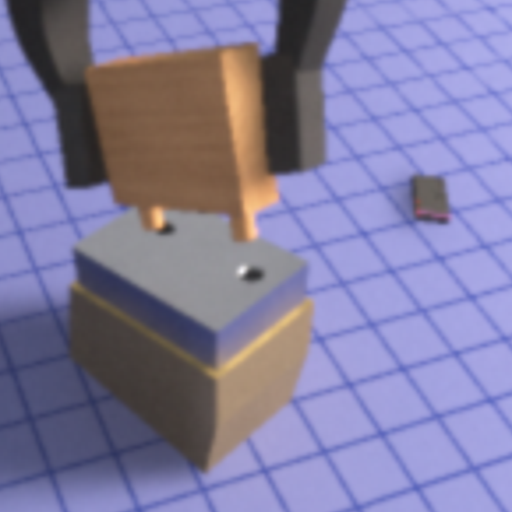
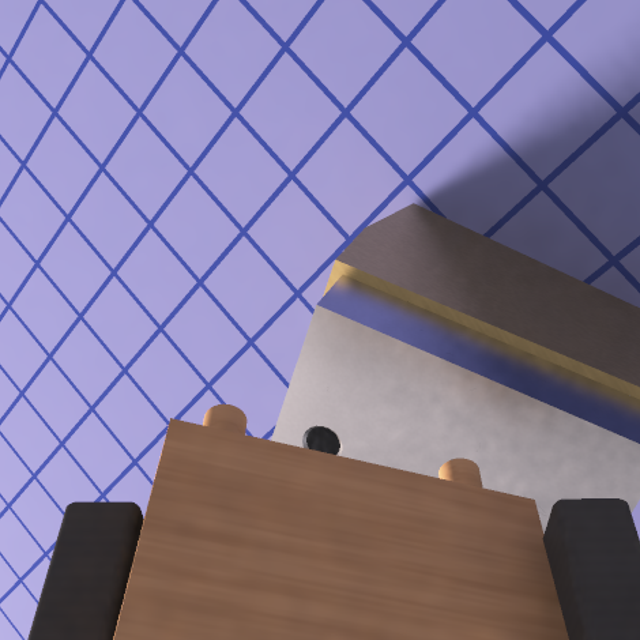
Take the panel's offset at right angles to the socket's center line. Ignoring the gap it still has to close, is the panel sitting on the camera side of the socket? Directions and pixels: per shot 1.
Yes
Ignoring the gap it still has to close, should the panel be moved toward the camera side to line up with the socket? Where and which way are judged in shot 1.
No
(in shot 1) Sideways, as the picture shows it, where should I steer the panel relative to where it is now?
Further right
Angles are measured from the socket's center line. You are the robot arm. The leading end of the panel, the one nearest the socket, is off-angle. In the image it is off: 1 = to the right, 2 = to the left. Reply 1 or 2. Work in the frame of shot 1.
1
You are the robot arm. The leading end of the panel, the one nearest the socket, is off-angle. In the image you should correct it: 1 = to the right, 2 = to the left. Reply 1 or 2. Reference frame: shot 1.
2
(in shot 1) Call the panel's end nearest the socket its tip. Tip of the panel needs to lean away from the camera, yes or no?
Yes
